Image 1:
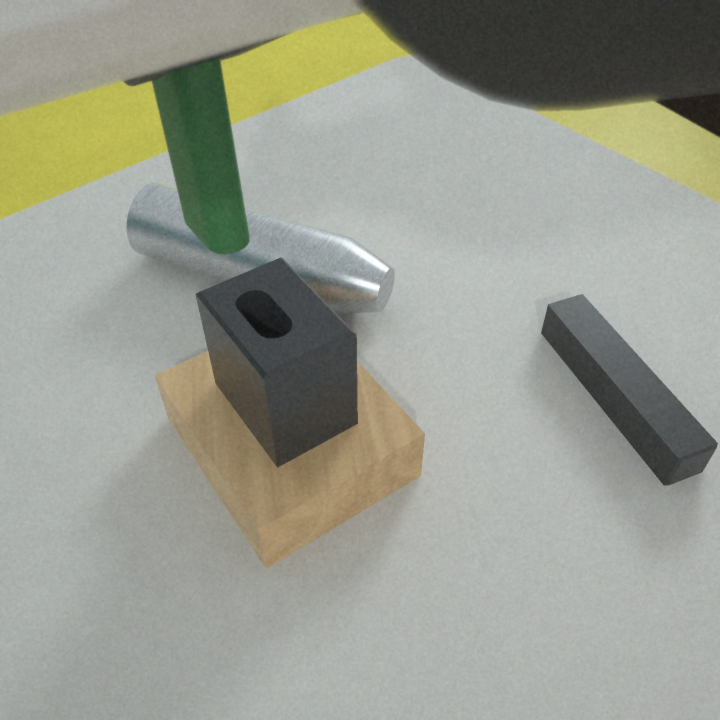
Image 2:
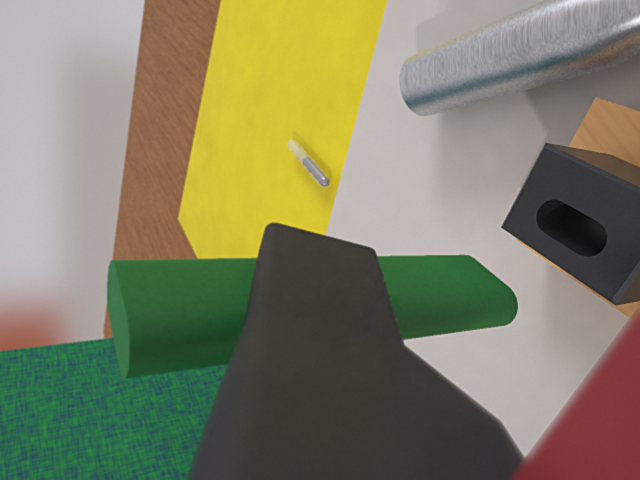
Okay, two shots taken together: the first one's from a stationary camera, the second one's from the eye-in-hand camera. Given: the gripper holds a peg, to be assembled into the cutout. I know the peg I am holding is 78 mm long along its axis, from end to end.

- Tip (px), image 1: (216, 229)
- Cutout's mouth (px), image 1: (263, 313)
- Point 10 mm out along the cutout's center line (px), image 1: (259, 286)
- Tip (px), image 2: (481, 289)
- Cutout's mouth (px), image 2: (569, 227)
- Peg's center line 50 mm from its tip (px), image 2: (291, 302)
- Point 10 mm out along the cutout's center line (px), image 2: (549, 227)
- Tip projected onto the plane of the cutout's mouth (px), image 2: (571, 278)
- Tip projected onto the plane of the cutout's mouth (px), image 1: (238, 348)

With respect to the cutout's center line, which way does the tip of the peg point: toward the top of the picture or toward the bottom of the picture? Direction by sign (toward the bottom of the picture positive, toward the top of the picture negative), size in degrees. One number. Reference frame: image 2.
1

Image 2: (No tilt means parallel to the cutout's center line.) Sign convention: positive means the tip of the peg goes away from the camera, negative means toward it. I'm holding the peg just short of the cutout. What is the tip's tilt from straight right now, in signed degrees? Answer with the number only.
-2

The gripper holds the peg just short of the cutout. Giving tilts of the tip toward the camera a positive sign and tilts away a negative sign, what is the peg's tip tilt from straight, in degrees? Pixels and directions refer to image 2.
+2°

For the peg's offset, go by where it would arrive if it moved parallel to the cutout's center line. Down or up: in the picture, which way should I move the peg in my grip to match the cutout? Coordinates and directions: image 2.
up

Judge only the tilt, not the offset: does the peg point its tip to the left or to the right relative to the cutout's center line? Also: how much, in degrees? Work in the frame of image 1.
Right, 1 degree
